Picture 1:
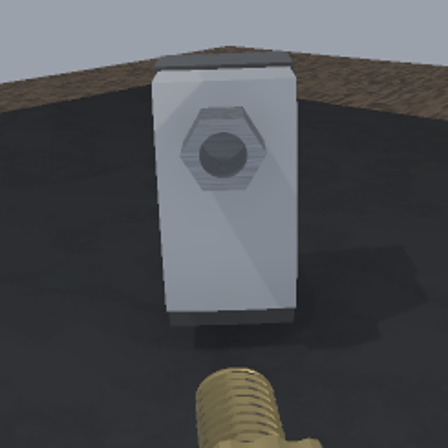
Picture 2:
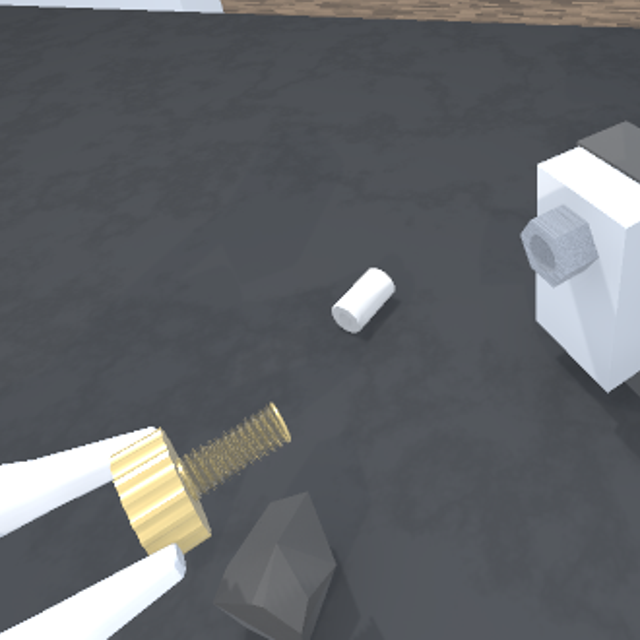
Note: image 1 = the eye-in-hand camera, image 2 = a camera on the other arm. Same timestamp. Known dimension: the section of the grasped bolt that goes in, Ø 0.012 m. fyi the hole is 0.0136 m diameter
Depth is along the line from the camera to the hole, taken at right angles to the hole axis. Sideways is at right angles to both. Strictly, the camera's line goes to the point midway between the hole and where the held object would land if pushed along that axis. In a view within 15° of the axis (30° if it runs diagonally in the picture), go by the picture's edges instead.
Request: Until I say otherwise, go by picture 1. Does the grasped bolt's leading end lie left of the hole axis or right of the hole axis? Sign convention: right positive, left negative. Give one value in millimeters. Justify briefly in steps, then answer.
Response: Tip at (233, 395), hole at (223, 155)
Gap along the axis ≈ 89.5 mm
Pushed straight in, it lands at (229, 189)
Its miss has a component of 5.4 px right
Scale that way ≈ 3.55 px/mm
Offset = 5.4 / 3.55 = 1.5 mm
Final answer: 1.5
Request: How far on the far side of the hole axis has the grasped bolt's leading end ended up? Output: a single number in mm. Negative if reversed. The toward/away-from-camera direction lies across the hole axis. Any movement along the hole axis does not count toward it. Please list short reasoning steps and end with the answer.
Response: Picture 1: tip at (233, 395), hole at (223, 155)
Picture 2: tip at (281, 421), hole at (542, 254)
Let g be the gap along the axis, d the offset away from picture 1's camera, and s the offset to the right in picture 1
s ≈ 1.5 mm
In picture 1 it looks 37.5 mm out along the axis: 0.31 g + 0.95 d - 0.01 s = 37.5
In picture 2 it looks 82.5 mm out along the axis: 0.89 g + 0.35 d - 0.3 s = 82.5
Solving: g = 89.1 mm, d = 10.4 mm
Final answer: 10.4
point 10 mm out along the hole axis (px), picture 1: (223, 167)
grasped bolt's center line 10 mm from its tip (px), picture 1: (240, 437)
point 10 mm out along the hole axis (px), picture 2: (517, 266)
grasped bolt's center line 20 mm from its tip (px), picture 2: (205, 468)
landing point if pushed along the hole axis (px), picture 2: (544, 279)
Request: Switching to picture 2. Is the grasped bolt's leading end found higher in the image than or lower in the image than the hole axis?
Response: lower
